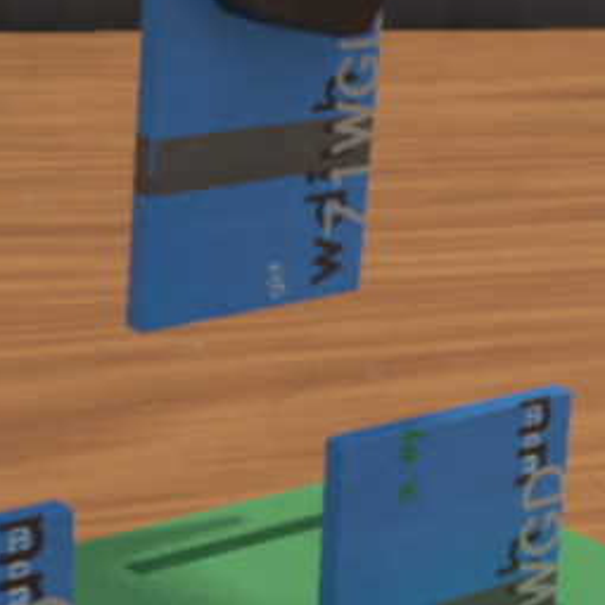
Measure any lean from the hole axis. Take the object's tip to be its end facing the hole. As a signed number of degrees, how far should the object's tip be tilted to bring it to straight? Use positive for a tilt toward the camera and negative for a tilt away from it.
+2.1°
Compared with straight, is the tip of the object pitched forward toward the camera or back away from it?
The tip is pitched back away from the camera.
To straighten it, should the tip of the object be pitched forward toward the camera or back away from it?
The tip should be pitched forward toward the camera.
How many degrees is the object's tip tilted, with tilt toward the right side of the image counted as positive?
-1.6°
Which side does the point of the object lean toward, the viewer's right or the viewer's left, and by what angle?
The viewer's left, 1.6°
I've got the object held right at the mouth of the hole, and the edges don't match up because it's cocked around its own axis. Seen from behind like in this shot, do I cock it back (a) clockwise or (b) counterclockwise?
a
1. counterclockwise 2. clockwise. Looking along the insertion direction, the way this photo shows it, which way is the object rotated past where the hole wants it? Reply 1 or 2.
1
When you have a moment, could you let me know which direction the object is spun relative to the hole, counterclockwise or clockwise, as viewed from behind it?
Counterclockwise
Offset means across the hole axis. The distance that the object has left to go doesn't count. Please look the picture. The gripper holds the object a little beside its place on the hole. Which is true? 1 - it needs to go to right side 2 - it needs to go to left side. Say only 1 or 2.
1
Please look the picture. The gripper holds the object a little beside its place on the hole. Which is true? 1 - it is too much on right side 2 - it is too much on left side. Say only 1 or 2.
2
